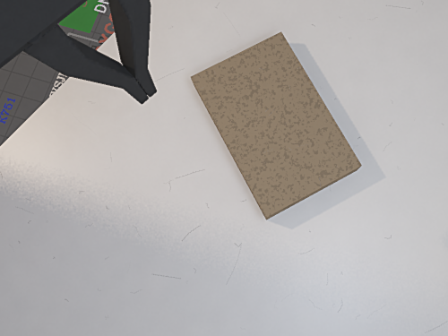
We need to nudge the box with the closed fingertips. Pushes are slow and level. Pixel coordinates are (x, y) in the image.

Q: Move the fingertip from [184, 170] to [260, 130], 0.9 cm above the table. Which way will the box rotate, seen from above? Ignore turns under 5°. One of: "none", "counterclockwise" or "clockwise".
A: none
